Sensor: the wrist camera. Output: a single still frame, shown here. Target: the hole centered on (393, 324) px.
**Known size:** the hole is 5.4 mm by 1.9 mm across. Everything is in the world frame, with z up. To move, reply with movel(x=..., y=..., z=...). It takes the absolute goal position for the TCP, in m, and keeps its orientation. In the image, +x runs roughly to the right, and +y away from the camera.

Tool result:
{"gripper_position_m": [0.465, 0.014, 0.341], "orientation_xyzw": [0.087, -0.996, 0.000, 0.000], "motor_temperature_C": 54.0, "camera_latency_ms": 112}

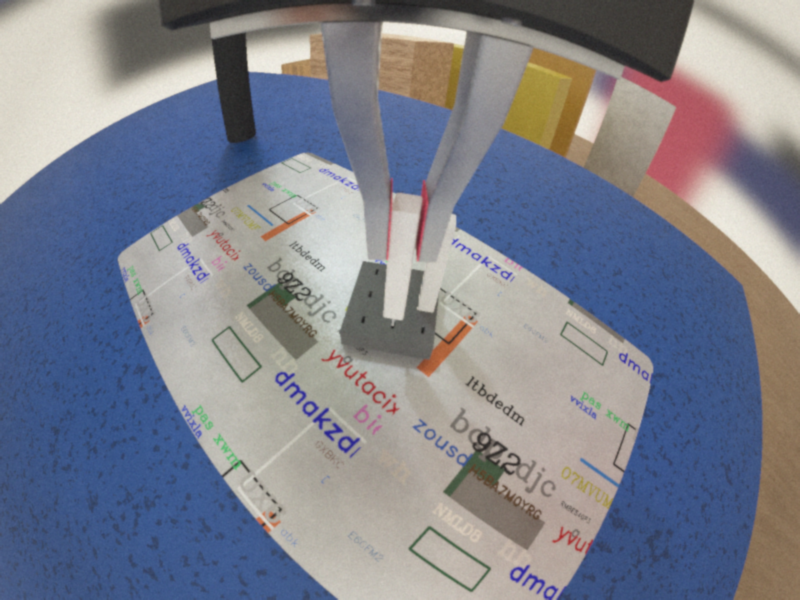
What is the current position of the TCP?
[0.465, 0.014, 0.341]
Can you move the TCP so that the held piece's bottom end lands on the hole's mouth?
movel(x=0.464, y=0.021, z=0.329)
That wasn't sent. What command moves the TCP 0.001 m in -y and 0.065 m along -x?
movel(x=0.400, y=0.013, z=0.341)
